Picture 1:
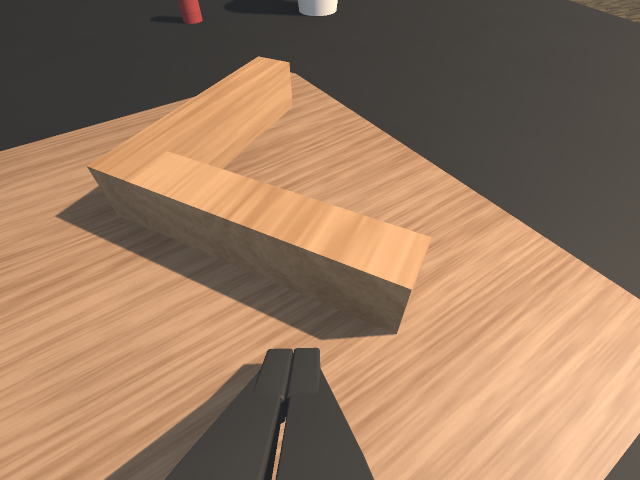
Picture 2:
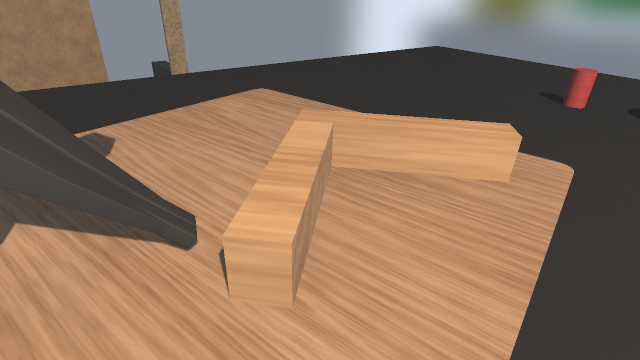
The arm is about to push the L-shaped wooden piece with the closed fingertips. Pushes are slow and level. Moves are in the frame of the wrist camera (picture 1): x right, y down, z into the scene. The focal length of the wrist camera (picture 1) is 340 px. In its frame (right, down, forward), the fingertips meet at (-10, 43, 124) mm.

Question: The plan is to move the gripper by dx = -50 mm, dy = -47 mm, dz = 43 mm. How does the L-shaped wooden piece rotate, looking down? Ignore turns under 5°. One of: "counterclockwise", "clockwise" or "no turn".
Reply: no turn

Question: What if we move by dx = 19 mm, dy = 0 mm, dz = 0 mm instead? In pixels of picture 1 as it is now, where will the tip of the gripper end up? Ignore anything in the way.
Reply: (345, 358)
